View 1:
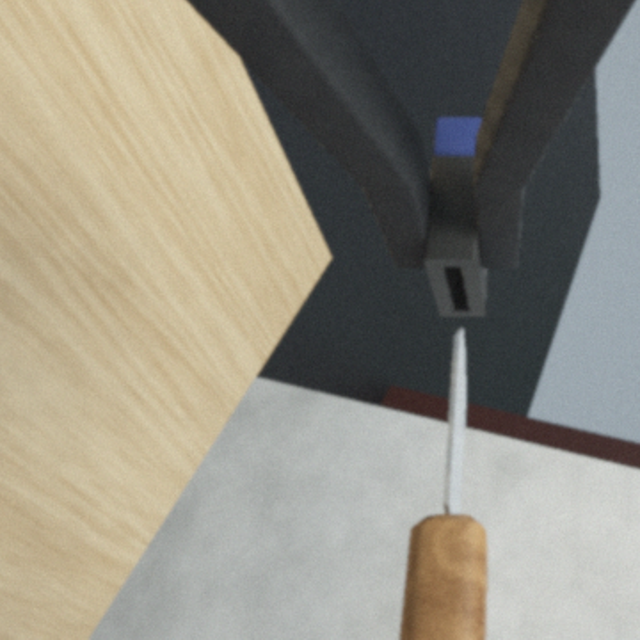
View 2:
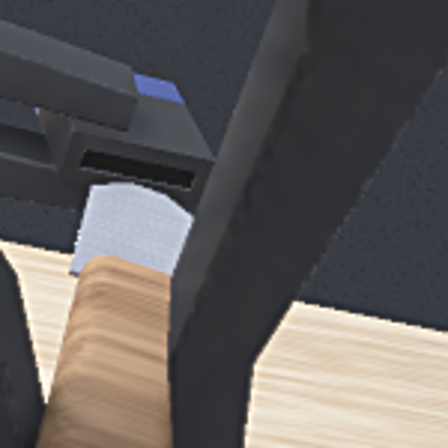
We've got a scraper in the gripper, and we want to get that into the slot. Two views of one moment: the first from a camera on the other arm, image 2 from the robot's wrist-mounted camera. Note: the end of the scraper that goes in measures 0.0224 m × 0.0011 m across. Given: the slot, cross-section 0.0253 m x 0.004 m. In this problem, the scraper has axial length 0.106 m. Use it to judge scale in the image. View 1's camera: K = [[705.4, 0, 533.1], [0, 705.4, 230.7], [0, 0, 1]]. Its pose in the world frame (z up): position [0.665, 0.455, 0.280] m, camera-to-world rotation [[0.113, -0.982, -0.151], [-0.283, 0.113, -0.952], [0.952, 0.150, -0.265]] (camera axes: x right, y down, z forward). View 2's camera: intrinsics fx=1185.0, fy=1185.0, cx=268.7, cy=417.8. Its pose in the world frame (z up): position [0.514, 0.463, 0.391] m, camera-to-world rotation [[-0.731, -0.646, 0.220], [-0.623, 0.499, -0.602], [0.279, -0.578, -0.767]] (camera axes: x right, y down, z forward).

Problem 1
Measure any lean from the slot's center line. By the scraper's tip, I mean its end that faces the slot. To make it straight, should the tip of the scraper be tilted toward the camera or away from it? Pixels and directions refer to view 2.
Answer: The tip should be tilted 12.7° toward the camera.
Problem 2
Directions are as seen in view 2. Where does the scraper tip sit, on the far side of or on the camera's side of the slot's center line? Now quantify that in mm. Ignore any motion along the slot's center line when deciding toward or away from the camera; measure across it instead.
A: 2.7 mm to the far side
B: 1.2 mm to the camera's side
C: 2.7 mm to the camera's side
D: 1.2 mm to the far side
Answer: C
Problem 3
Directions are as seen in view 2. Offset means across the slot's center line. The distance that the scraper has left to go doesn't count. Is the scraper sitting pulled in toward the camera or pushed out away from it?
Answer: Pulled in toward the camera, 2.7 mm.
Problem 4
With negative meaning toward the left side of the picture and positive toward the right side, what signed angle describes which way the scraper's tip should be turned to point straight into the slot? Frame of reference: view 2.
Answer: -12.8°
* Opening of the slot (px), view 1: [457, 290]
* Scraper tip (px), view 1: [462, 338]
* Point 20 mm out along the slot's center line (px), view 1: [452, 371]
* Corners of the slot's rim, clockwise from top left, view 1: [442, 267], [460, 267], [469, 311], [453, 311]
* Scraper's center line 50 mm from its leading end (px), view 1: [448, 562]
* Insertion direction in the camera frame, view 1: [0.00, -0.87, 0.49]
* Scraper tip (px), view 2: [148, 190]
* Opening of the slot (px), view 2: [139, 170]
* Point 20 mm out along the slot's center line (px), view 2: [161, 219]
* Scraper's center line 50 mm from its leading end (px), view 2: [129, 307]
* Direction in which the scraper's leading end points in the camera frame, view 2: [-0.02, -0.56, 0.83]
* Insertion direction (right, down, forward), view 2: [-0.30, -0.64, 0.71]
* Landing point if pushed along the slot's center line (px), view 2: [134, 160]
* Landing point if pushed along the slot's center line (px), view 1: [464, 287]
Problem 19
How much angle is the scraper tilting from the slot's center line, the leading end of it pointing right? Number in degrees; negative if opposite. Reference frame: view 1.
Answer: +0.5
